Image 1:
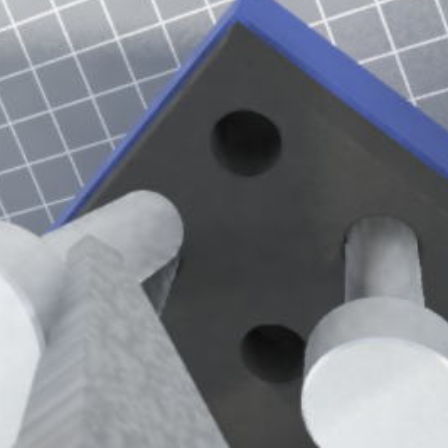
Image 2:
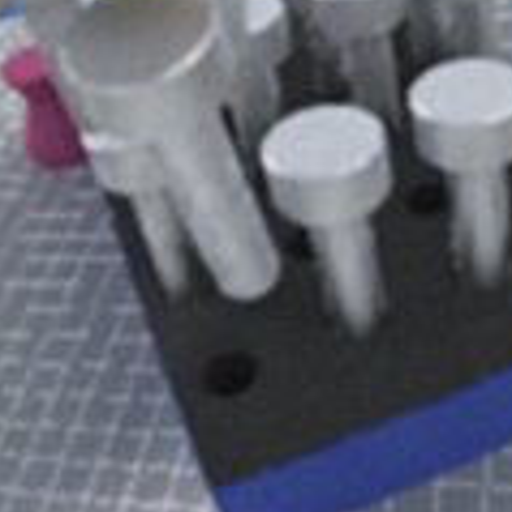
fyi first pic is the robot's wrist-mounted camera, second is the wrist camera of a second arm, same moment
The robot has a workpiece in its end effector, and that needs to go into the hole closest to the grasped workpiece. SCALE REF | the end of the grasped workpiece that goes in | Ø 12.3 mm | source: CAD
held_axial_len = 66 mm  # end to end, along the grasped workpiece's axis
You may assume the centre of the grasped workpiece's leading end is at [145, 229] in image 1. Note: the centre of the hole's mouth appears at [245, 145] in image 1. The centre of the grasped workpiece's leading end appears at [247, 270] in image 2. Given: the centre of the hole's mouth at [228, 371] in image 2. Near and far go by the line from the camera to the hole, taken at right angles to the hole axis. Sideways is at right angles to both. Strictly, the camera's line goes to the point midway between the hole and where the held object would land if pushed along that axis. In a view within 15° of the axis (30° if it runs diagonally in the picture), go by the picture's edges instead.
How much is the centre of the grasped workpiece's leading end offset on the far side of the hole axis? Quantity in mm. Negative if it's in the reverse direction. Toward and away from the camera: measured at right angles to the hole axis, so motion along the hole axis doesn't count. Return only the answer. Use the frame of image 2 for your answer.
-7.4
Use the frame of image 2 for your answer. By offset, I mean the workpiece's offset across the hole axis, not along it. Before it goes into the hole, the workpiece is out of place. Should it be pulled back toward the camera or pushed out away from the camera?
Pushed out
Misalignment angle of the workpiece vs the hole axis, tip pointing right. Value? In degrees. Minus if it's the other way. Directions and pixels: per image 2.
+5
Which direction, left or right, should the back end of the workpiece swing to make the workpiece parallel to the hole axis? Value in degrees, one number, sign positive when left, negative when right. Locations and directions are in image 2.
-5
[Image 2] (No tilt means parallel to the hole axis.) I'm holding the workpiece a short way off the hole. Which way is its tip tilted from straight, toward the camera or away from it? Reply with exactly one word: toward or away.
away
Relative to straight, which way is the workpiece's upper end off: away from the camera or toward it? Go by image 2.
Its upper end is off toward the camera.
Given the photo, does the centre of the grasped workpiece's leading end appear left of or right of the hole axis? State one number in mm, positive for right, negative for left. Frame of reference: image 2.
+10.2
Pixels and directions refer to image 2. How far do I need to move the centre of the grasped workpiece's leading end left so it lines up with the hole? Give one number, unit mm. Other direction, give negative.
+10.2
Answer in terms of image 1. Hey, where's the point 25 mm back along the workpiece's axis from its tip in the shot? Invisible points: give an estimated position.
[88, 264]
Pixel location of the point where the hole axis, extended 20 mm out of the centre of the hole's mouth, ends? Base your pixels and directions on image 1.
[232, 188]
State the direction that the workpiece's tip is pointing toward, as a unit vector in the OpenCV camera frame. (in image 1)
[0.42, -0.02, 0.91]
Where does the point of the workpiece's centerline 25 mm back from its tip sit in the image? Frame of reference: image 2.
[212, 194]
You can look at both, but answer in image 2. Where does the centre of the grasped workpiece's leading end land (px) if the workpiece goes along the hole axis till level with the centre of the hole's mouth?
[281, 380]
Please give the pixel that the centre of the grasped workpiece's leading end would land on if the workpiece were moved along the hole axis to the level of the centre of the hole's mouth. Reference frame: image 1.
[179, 154]
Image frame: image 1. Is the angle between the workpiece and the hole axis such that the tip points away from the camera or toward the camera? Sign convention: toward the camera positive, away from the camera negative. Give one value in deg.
-11
